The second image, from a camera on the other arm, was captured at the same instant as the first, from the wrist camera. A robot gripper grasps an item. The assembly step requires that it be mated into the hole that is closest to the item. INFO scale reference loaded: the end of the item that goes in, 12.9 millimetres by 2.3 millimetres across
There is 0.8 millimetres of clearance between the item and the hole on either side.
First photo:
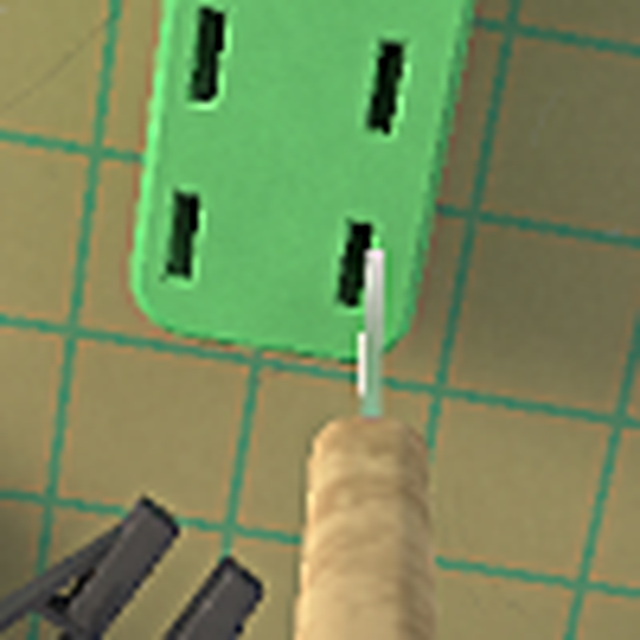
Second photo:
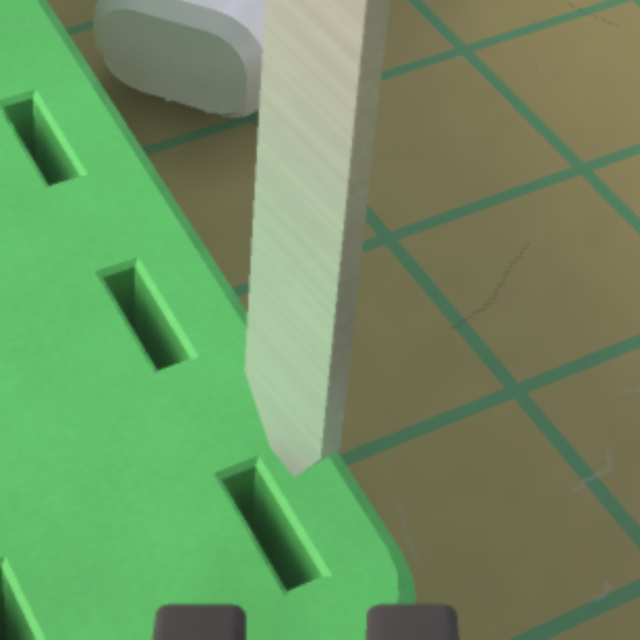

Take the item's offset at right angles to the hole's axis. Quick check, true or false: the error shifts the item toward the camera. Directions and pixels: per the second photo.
False

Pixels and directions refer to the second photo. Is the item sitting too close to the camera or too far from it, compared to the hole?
Too far

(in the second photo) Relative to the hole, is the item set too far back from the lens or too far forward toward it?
Too far back from the lens, 3.5 mm.

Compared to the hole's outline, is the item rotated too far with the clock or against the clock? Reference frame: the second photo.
against

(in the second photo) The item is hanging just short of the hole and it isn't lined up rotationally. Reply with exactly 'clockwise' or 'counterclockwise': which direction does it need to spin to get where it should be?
clockwise

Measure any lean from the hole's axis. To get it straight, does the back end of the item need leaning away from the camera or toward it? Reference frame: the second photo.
Toward the camera

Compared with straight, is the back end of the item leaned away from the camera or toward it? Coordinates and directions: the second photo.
Away from the camera

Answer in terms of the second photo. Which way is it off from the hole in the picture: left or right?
Right
